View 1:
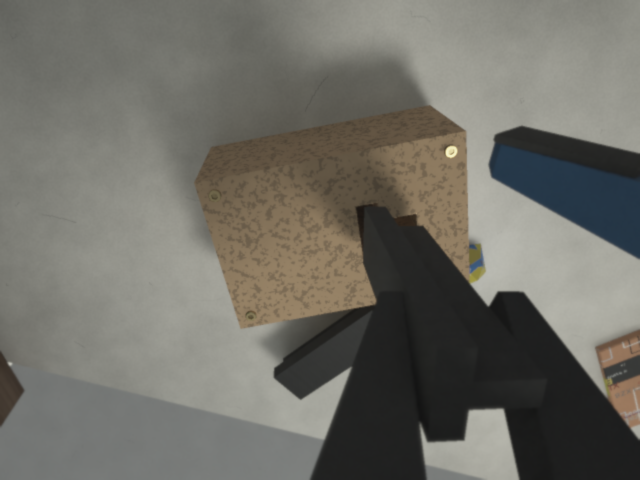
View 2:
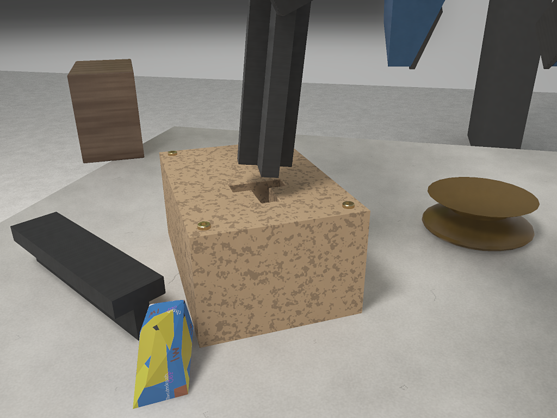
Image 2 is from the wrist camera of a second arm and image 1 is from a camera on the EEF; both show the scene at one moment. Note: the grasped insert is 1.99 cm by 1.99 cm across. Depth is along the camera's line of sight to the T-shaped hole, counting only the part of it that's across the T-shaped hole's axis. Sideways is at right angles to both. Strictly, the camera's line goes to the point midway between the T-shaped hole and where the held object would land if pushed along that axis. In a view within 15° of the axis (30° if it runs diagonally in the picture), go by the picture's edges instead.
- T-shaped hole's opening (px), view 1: [388, 228]
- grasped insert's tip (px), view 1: [393, 234]
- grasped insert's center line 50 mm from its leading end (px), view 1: [436, 307]
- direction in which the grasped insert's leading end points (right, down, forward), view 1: [-0.06, -0.37, 0.93]
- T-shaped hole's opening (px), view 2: [262, 191]
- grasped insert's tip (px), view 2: [266, 168]
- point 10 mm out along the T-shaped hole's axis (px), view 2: [261, 165]
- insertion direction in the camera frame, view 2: [0.01, 0.91, 0.42]
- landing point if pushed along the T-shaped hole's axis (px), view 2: [266, 190]
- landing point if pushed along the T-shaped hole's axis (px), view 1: [387, 223]
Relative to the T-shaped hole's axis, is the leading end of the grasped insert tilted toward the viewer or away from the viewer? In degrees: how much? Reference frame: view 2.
toward, 1°
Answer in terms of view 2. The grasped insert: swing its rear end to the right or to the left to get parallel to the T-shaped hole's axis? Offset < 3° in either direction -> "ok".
left
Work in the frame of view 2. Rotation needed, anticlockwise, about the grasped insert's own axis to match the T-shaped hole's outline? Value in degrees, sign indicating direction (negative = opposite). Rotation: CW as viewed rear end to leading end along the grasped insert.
10
